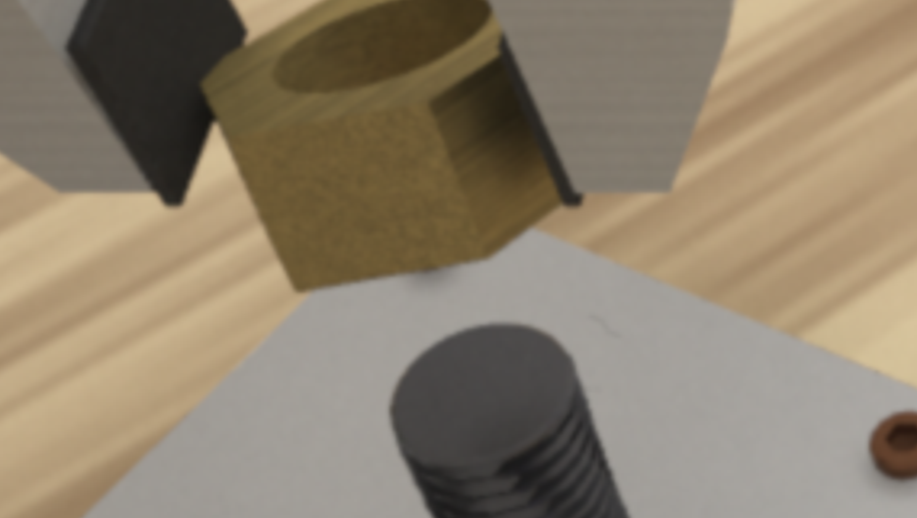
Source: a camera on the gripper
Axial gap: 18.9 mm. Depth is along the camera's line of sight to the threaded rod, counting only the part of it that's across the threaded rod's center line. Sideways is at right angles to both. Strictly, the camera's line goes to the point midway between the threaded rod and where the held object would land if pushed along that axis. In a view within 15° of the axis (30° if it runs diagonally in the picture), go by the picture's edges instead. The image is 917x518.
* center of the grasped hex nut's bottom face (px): x=443, y=192
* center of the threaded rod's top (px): x=480, y=389
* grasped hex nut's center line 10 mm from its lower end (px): x=384, y=43
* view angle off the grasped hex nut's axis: 66.1°
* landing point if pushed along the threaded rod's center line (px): x=519, y=389
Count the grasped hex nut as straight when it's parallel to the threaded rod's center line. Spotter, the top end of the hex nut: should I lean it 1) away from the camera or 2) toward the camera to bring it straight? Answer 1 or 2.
2
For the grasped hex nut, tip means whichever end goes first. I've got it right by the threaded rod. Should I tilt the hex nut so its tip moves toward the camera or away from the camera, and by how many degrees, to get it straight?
Tip away from the camera, 20.4°
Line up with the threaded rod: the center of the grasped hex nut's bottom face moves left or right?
left
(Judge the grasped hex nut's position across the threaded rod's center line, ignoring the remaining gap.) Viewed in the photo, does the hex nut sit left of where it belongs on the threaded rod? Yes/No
No
